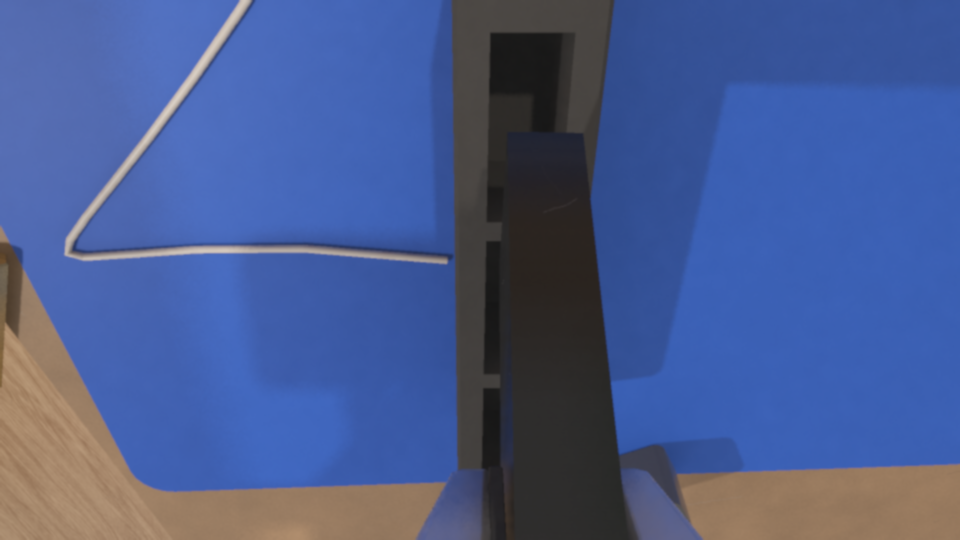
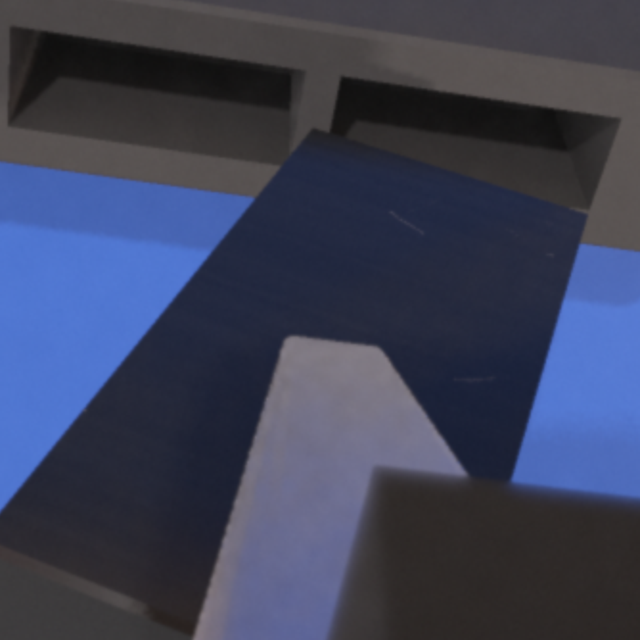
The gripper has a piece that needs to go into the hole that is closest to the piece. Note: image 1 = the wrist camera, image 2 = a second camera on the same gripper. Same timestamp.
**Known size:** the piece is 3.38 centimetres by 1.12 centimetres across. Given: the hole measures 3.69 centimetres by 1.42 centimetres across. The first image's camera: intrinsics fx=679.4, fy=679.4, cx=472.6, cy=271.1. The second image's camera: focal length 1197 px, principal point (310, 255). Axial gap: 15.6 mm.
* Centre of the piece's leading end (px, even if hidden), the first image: (536, 205)
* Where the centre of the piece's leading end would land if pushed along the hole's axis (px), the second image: (427, 143)
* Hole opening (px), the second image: (469, 145)
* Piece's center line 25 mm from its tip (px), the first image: (542, 334)
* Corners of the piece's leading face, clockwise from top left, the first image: (511, 132), (578, 133), (555, 262), (502, 261)
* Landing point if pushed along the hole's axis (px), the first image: (529, 163)

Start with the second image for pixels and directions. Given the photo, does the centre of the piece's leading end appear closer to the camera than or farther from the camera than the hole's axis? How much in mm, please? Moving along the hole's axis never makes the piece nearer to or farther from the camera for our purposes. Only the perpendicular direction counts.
1.5 mm closer

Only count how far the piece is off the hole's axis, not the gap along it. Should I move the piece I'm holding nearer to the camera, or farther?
I should move it farther.
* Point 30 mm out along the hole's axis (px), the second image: (499, 280)

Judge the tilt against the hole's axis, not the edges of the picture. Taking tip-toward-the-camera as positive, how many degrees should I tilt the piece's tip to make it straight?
8.8 degrees
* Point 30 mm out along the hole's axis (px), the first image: (541, 221)
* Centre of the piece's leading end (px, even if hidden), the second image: (438, 207)

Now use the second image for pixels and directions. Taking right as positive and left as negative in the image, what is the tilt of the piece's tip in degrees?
17.2°

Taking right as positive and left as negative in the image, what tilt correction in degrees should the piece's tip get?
-17.2°
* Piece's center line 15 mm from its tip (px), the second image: (406, 268)
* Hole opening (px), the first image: (527, 135)
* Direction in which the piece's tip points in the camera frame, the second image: [0.32, -0.48, 0.82]
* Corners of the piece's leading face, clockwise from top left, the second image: (318, 131), (582, 214), (558, 284), (304, 201)
